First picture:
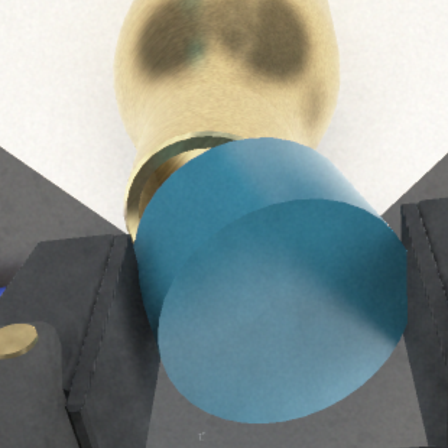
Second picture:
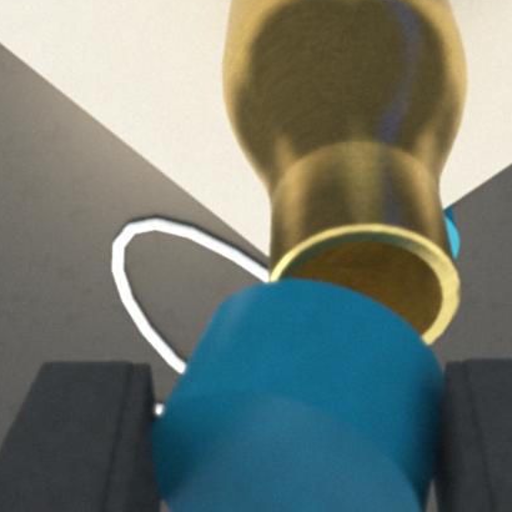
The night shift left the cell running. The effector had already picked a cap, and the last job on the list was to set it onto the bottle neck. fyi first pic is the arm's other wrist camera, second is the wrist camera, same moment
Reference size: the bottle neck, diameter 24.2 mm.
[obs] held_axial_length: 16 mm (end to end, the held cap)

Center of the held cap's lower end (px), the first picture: (248, 247)
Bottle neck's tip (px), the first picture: (211, 216)
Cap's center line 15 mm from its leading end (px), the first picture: (286, 314)
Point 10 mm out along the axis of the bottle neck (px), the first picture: (206, 254)
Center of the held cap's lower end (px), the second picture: (322, 375)
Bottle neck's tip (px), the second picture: (363, 302)
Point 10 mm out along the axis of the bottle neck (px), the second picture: (369, 363)
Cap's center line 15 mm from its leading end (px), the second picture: (283, 483)
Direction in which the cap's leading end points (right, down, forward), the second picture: [0.27, -0.51, 0.81]
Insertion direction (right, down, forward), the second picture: [-0.02, -0.56, 0.83]
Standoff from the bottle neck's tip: 10.9 mm
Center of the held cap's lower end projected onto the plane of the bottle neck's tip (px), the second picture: (320, 307)
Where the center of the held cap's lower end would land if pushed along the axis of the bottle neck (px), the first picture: (250, 206)
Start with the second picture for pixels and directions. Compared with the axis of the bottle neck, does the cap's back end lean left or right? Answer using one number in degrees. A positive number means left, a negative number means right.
17
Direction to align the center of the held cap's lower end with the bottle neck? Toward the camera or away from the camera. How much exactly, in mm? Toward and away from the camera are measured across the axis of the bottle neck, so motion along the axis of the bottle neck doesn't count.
Toward, 0.5 mm
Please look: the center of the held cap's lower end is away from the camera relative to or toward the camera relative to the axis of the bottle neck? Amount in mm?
Away, 0.5 mm
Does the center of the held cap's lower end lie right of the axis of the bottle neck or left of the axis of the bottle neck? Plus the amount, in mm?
Left, 5.5 mm
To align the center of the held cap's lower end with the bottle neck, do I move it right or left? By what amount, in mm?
Right, 5.5 mm
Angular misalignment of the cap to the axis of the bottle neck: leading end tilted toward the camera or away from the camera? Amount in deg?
Away, 3 degrees
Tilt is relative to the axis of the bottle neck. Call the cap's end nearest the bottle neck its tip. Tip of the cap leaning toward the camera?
No
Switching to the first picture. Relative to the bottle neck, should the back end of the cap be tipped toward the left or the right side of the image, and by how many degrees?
Toward the left side, 17 degrees
